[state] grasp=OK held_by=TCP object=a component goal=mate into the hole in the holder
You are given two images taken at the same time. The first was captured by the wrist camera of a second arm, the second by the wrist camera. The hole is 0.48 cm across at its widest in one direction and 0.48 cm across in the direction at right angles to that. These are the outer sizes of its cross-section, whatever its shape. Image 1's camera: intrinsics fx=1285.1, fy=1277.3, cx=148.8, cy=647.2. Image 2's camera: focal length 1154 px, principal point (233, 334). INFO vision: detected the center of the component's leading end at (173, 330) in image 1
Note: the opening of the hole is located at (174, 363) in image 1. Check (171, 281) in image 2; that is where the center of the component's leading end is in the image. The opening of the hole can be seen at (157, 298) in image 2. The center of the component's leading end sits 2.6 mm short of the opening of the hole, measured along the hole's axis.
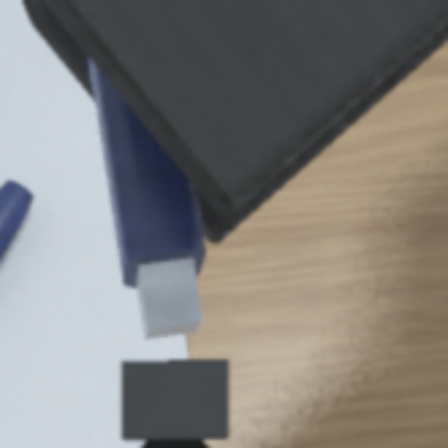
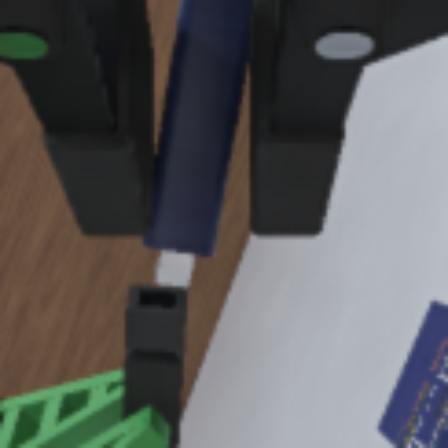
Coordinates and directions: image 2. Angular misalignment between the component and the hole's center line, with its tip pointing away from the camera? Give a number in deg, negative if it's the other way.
-8.3
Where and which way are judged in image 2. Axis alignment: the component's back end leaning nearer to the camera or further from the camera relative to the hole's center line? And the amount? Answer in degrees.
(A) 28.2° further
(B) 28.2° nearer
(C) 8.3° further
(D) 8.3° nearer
C
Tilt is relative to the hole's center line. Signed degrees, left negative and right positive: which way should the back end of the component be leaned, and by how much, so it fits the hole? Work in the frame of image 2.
-6.7°
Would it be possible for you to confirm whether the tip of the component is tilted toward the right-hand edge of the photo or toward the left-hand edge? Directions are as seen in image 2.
It is tilted toward the left-hand edge.
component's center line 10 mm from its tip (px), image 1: (153, 201)
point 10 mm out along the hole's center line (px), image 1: (173, 227)
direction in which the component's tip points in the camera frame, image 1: [0.15, 0.99, 0.03]
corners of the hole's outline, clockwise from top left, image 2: (140, 289), (176, 291), (175, 307), (138, 305)
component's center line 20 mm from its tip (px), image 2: (197, 130)
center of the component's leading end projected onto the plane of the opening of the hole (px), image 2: (170, 299)
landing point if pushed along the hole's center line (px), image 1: (173, 365)
